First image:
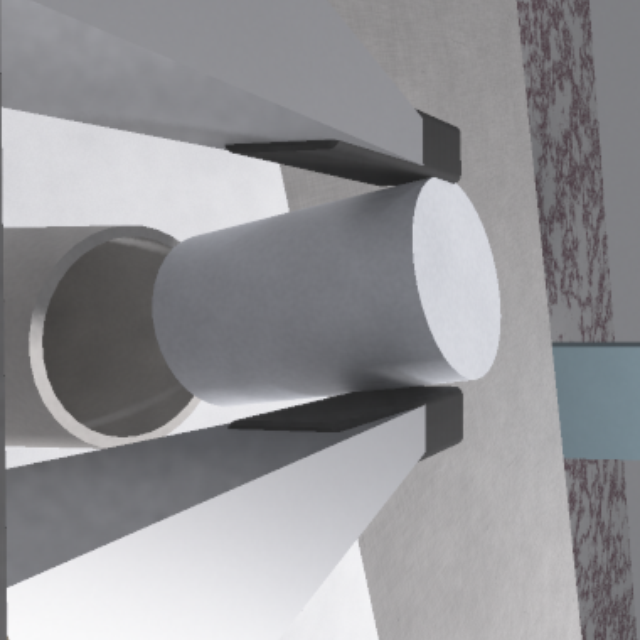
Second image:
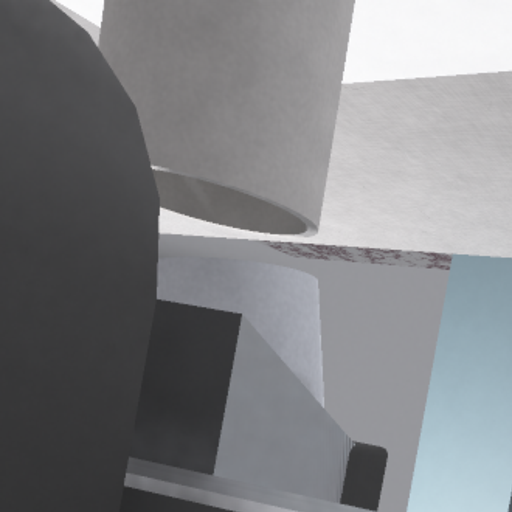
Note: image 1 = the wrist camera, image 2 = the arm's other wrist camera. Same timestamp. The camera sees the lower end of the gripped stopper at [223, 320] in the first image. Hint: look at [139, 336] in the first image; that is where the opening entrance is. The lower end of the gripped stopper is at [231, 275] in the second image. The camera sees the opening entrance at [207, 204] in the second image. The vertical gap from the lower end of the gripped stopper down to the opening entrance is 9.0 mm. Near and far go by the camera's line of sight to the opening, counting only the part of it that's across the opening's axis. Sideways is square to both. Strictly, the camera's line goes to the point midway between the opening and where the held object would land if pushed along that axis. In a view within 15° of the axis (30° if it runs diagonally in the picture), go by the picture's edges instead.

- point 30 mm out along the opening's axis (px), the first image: [329, 336]
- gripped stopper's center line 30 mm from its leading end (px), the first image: [408, 287]
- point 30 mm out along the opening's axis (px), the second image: [178, 403]
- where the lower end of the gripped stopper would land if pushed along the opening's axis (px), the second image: [240, 217]
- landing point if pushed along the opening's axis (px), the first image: [170, 320]
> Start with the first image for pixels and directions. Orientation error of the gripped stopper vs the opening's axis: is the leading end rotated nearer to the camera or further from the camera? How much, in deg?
nearer, 1 deg
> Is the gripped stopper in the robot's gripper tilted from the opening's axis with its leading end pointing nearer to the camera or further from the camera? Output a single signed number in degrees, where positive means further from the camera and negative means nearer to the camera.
-1
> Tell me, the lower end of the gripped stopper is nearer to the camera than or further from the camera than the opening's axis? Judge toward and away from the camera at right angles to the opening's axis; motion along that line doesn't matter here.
further
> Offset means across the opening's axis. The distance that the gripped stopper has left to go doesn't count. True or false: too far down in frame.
False
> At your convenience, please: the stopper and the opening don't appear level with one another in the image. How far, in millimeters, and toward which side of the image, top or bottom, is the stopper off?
Toward the top, 2.4 mm
